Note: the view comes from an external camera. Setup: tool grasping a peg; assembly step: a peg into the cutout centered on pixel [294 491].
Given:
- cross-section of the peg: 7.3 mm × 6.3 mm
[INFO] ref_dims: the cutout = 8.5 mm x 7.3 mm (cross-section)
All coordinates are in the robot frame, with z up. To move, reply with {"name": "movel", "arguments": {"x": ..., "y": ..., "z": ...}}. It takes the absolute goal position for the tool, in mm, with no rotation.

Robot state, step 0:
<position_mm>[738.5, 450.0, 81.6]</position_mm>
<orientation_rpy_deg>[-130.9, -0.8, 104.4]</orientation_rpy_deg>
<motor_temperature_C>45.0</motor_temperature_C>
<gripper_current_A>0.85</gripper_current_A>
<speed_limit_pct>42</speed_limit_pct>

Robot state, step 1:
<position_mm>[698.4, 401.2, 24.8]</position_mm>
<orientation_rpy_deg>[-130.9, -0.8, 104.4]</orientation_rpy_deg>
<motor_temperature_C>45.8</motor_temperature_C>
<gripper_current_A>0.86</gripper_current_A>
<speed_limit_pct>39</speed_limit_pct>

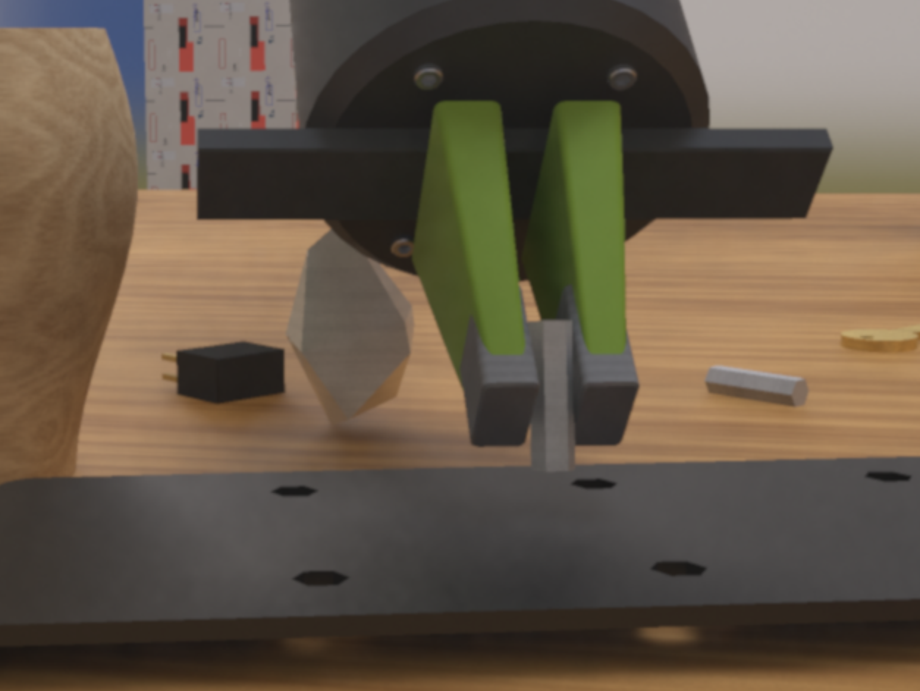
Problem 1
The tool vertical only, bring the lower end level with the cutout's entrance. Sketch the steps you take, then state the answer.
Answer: Now at [698.4, 401.2, 24.8]
Move by [0.0, 0.0, -6.6]
x: 698.4 + 0.0 = 698.4
y: 401.2 + 0.0 = 401.2
z: 24.8 - 6.6 = 18.2
=> {"name": "movel", "arguments": {"x": 698.4, "y": 401.2, "z": 18.2}}
